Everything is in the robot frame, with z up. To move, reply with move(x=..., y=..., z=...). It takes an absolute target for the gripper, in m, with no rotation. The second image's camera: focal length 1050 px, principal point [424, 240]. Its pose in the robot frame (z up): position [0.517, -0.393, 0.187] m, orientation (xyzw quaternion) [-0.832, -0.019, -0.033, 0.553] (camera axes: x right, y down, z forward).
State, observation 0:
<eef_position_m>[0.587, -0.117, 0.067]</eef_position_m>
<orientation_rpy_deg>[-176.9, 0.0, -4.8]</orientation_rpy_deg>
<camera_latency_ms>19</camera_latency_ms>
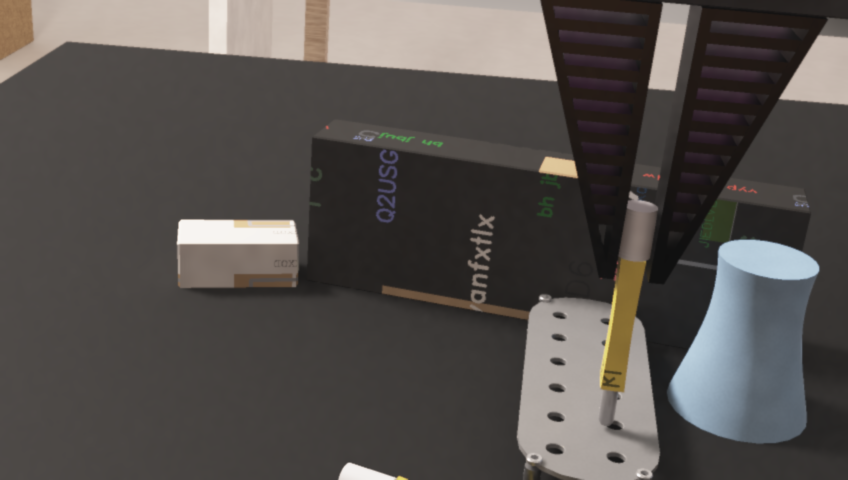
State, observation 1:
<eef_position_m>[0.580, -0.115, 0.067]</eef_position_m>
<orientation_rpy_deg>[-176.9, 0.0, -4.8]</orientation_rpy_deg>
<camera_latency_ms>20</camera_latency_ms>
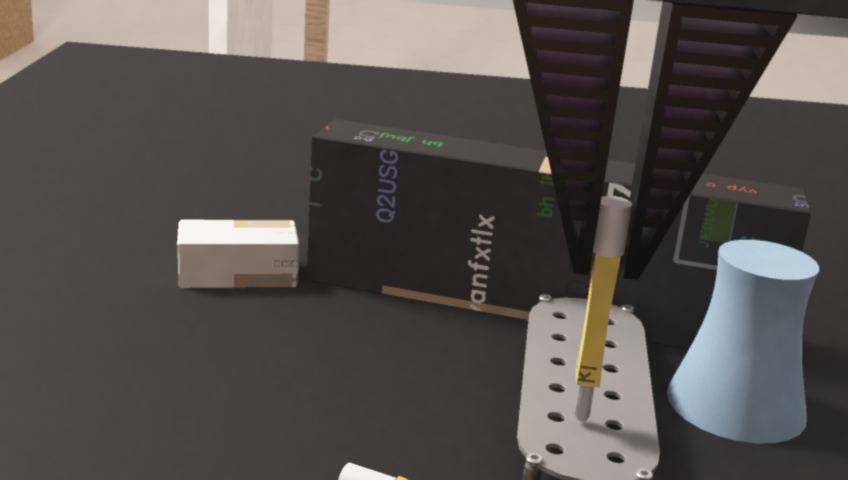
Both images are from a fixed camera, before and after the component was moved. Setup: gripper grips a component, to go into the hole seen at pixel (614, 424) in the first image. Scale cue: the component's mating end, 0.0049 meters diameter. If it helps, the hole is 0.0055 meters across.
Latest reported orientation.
[-176.9, 0.0, -4.8]
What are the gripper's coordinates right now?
[0.580, -0.115, 0.067]
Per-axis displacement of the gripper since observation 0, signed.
[-0.007, 0.002, 0.000]
